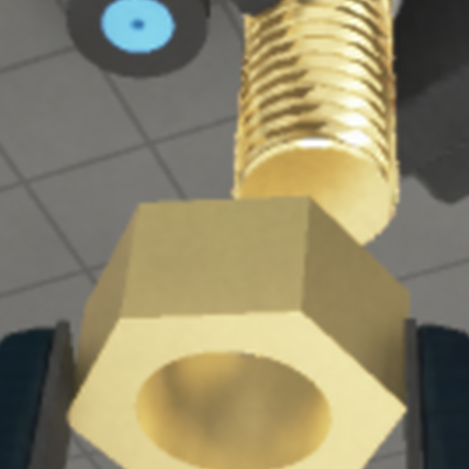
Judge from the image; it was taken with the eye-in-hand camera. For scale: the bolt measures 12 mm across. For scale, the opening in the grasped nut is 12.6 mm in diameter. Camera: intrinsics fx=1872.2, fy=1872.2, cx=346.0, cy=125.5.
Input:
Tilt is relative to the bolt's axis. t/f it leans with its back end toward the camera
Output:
false
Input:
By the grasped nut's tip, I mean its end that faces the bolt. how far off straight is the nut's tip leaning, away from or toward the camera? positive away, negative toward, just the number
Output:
-2.0°
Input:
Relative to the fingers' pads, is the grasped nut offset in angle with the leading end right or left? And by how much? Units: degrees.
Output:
right, 2.4°
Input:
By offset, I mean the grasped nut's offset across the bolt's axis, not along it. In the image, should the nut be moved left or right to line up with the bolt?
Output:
Right
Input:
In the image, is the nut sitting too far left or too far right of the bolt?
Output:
Left
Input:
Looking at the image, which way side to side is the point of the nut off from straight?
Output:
Right
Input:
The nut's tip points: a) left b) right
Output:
b
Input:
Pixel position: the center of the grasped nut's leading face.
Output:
(246, 295)
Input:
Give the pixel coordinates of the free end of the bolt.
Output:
(315, 202)
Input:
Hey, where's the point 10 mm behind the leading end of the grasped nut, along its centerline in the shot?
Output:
(233, 412)
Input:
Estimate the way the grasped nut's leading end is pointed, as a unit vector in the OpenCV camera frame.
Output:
[0.04, -0.68, 0.73]
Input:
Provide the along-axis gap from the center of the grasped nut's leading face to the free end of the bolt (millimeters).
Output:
9.1 mm
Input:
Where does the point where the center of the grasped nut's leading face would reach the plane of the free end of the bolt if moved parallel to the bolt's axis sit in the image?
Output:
(251, 202)
